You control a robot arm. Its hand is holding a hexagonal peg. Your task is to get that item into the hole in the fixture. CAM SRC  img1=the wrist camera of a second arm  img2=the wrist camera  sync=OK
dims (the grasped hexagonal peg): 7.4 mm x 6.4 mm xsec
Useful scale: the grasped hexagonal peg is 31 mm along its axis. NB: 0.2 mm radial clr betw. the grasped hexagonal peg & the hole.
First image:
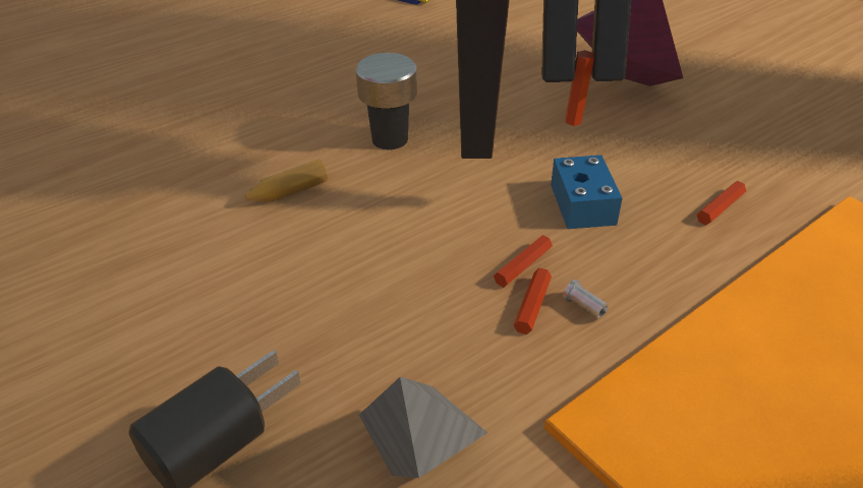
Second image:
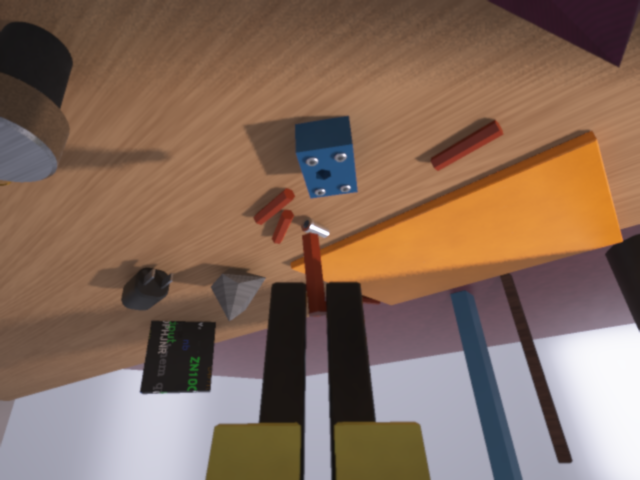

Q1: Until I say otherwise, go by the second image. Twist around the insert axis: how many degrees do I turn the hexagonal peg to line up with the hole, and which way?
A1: 10°, counterclockwise
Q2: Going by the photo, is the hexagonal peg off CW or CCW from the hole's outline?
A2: It's off 10° CW.
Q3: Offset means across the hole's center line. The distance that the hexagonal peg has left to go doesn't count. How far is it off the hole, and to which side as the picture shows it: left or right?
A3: 6.9 mm to the left
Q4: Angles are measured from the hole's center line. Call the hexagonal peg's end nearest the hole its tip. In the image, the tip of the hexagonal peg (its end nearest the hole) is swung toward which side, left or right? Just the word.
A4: left
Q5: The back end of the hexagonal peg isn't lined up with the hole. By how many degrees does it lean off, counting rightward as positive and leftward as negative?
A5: +3°
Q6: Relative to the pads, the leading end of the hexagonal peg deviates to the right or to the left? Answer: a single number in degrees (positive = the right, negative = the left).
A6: -5
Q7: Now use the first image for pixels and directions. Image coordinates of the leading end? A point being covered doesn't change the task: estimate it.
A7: (573, 121)
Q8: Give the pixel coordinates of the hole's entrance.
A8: (580, 177)
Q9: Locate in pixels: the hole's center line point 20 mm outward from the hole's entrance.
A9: (586, 140)
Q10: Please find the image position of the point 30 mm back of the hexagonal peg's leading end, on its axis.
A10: (585, 57)
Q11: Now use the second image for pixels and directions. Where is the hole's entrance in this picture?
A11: (323, 174)
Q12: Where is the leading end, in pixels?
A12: (310, 236)
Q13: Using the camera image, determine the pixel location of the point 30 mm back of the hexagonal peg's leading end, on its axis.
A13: (317, 311)
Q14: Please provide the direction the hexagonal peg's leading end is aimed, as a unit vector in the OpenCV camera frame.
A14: [-0.10, -0.89, 0.44]
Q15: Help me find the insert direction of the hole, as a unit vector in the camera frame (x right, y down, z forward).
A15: [-0.05, -0.89, 0.46]
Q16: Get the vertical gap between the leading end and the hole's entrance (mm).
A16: 29.7 mm
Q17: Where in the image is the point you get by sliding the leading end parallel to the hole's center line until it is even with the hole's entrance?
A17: (307, 176)
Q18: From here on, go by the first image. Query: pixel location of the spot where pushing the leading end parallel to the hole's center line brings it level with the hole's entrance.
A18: (565, 178)
